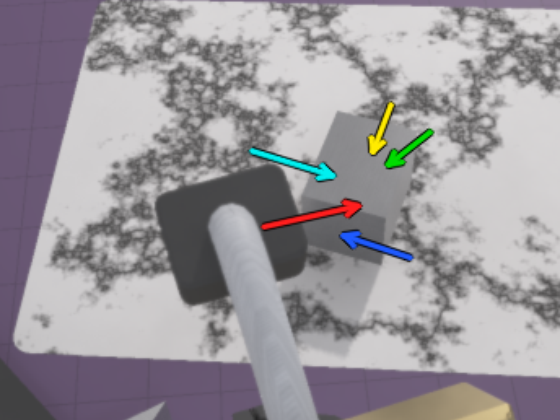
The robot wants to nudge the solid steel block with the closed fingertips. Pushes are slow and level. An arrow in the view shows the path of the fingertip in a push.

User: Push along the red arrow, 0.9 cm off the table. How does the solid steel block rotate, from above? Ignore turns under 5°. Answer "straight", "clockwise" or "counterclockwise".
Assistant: counterclockwise
